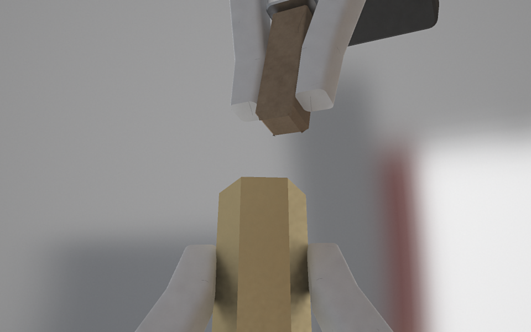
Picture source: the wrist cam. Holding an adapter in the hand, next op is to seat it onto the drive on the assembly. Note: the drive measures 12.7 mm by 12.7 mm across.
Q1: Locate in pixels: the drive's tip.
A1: [281, 126]
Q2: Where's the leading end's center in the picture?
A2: [262, 193]
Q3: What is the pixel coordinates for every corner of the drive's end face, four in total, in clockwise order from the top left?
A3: [258, 119], [290, 113], [304, 132], [273, 137]
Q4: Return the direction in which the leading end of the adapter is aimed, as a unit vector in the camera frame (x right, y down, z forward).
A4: [0.00, -0.89, 0.46]
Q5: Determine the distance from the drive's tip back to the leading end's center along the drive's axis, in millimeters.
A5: 19.4 mm
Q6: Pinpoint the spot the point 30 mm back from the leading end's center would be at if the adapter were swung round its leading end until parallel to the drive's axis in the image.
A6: [246, 296]
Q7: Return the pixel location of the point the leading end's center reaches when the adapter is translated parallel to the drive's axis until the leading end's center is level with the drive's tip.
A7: [271, 136]
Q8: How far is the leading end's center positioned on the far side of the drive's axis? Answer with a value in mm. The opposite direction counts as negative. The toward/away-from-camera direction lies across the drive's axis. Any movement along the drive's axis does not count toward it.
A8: 7.2
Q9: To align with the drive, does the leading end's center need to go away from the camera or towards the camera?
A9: towards
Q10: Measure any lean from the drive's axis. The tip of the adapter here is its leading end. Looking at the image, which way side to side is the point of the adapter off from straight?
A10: Left
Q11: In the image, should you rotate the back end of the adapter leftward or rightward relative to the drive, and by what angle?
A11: Leftward, 7.9°
